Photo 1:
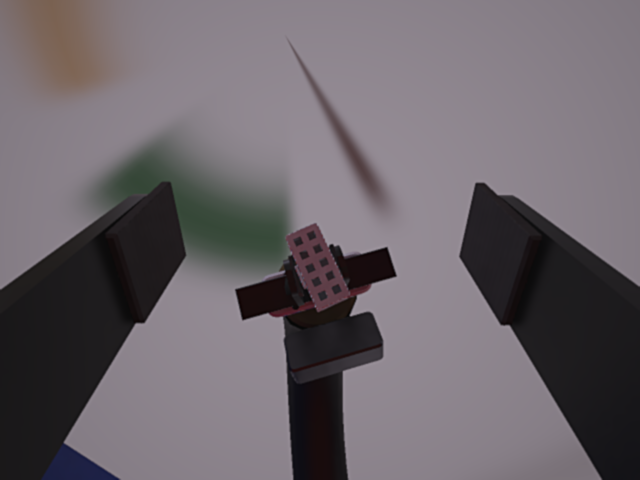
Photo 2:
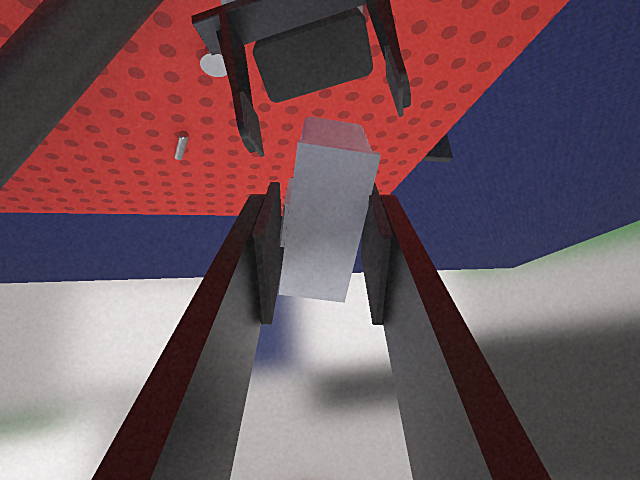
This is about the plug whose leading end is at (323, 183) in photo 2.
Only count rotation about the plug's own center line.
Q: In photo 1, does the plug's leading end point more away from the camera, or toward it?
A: toward
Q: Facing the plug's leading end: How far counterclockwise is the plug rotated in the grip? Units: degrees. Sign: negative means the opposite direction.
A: +8.9
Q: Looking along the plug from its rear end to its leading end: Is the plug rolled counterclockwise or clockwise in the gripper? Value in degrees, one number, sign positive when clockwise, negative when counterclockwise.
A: +8.9
